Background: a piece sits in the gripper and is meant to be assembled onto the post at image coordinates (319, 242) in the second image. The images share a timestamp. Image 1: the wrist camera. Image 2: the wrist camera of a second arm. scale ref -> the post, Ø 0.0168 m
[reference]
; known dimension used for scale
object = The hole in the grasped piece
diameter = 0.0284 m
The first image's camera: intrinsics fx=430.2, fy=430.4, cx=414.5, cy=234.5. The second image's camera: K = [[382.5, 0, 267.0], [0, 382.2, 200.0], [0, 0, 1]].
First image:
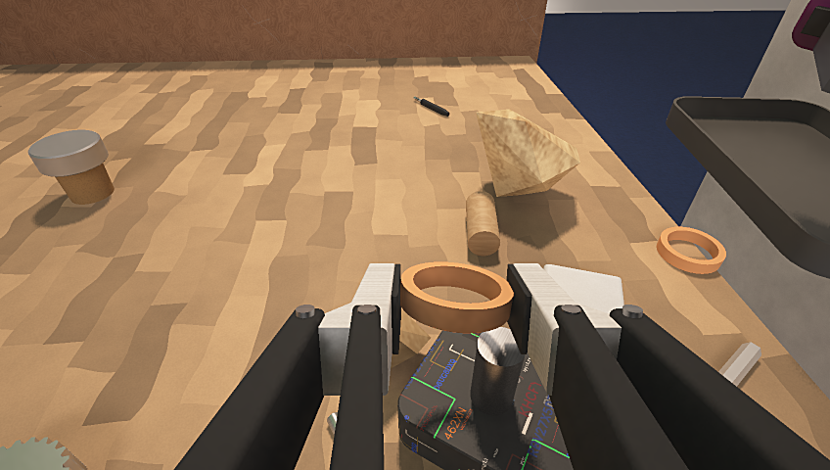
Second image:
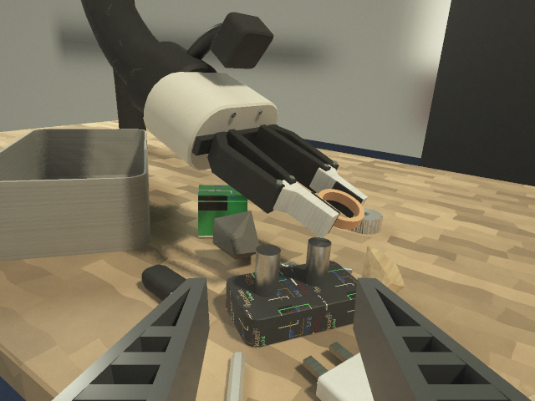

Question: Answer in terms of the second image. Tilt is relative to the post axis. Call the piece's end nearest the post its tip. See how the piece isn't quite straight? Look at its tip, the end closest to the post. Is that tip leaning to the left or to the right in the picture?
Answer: Left
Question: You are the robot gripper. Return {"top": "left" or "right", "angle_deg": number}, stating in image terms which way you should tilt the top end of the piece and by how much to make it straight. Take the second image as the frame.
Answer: {"top": "left", "angle_deg": 16.5}
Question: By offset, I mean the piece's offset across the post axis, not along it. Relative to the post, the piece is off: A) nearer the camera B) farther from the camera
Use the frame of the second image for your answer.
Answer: B
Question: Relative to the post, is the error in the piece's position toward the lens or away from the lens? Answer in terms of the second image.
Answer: Away from the lens
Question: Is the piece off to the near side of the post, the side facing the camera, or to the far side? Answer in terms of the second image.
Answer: far
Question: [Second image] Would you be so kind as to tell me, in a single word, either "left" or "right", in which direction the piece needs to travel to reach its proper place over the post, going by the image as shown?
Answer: left
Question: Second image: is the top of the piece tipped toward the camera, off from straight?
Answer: yes
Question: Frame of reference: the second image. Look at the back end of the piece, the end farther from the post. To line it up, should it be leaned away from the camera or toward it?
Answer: Away
